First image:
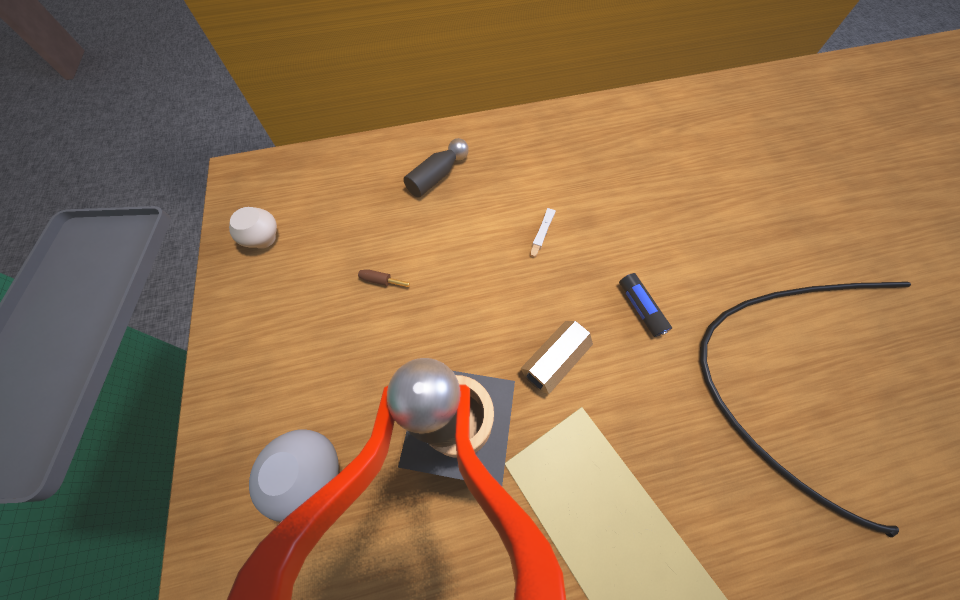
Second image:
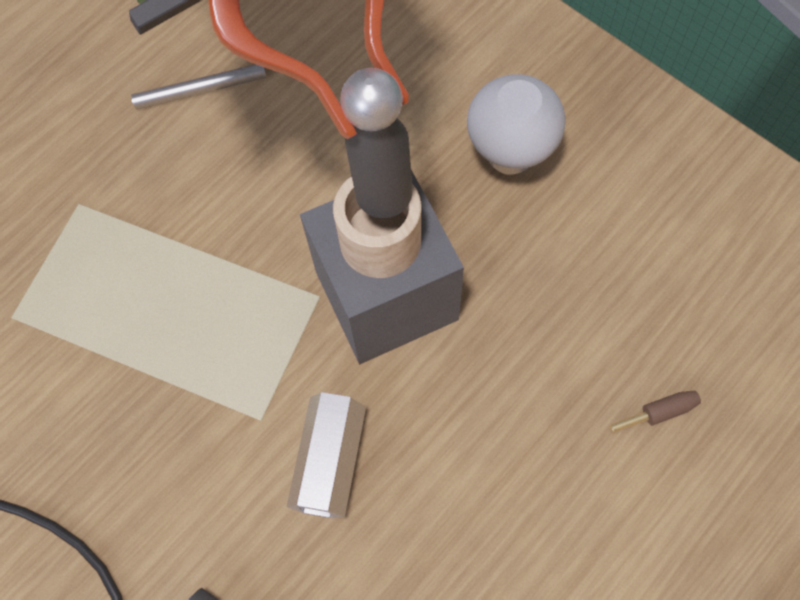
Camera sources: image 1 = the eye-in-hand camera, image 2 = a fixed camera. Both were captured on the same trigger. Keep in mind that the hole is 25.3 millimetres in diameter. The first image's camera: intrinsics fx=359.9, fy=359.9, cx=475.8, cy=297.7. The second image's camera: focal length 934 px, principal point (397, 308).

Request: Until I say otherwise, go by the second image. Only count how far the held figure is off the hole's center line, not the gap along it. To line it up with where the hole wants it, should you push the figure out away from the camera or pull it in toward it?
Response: Pull in
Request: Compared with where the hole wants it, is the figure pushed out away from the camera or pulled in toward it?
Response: Pushed out
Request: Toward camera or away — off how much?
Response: 5 mm away from the camera.
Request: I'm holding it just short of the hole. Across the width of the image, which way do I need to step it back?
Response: To the left.
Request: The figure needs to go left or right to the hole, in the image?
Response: Left
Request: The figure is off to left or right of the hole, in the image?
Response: Right
